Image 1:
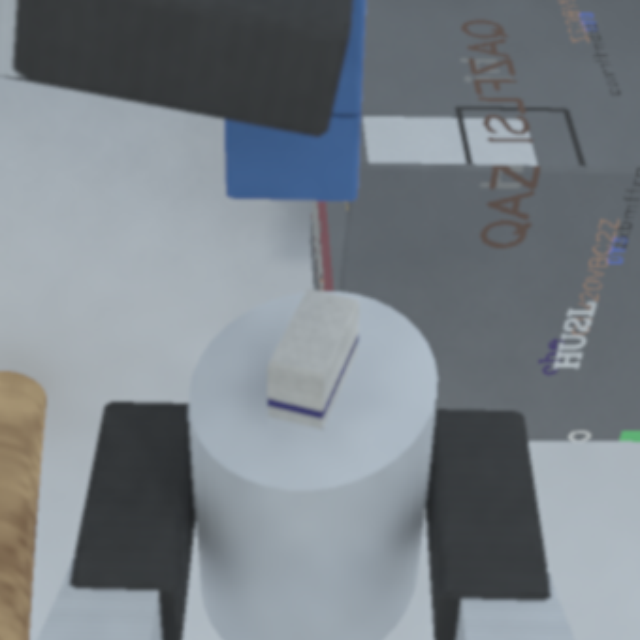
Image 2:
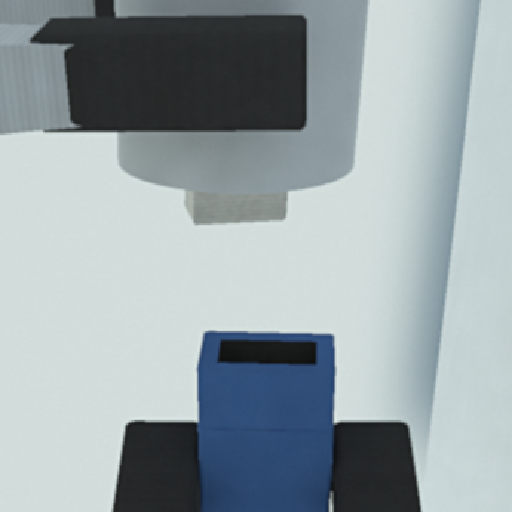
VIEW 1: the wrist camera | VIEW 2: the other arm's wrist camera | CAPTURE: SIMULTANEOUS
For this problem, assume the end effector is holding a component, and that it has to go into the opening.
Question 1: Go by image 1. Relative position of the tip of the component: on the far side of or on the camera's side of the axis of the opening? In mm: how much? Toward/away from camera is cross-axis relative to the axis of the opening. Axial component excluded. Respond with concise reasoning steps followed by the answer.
Image 1: leading end at (314, 329), opening at (294, 145)
Image 2: leading end at (234, 215), opening at (267, 351)
Let g be the gap along the axis, d the offset away from image 1's camera, and s the offset to the right in image 1
s ≈ 2.0 mm
In image 1 it looks 15.6 mm out along the axis: 0.85 g - 0.53 d + 0.01 s = 15.6
In image 2 it looks -3.8 mm across the axis (right is positive): 1.0 d + 0.04 s = -3.8
Solving: g = 15.9 mm, d = -3.9 mm
Answer: 3.9 mm to the camera's side

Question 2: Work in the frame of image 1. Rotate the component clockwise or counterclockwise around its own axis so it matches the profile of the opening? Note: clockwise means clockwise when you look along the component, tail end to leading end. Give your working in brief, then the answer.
Across its leading end, its midline runs from (288, 323) to (341, 335)
Matched to the opening, that would run from (287, 329) to (342, 330)
So it's rolled about 17° counterclockwise
Answer: Clockwise

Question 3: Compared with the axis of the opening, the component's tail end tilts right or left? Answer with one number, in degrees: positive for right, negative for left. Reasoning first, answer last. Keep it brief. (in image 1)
Leading end at (314, 329)
30 mm back along its center line: (310, 553)
If it were straight, that would be at (309, 562)
The difference has a component of 0.7 px right
At about 10.03 px/mm, that's 0.7 / 10.03 = 0.1 mm
Its tail end leans asin(0.1 / 30) = 0° that way
Answer: 0

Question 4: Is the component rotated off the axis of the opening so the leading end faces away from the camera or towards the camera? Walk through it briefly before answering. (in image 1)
Leading end at (314, 329)
30 mm back along its center line: (310, 553)
If it were straight, that would be at (309, 562)
The difference has a component of 9.4 px away from the camera
At about 7.62 px/mm, that's 9.4 / 7.62 = 1.2 mm
Its tail end leans asin(1.2 / 30) = 2° that way, so its leading end points towards the camera
Answer: Towards

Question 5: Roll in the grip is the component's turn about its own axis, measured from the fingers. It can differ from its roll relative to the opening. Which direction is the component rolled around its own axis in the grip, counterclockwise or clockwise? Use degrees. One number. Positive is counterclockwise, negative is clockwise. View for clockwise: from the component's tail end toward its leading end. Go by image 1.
+17

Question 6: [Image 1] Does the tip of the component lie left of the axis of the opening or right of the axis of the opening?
Right

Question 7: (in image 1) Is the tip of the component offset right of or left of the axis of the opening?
Right
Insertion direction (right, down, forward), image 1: [0.01, -0.77, -0.64]
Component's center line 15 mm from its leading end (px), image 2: (239, 80)
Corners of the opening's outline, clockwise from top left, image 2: (220, 339), (316, 341), (316, 365), (216, 362)
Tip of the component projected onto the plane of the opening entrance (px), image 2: (235, 343)
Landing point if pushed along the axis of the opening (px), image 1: (318, 172)

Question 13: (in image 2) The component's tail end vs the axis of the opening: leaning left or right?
Right

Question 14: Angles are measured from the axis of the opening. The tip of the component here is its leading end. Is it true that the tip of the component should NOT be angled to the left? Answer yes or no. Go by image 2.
yes
